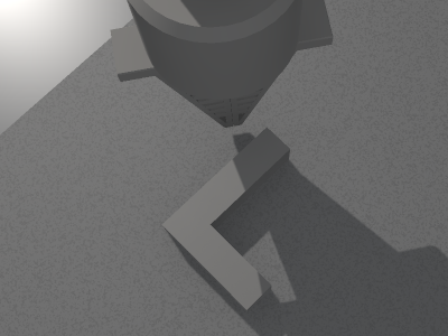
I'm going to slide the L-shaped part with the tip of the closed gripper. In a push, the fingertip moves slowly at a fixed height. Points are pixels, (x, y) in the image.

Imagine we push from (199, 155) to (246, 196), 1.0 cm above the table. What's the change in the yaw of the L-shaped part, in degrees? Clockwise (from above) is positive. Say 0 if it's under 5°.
25
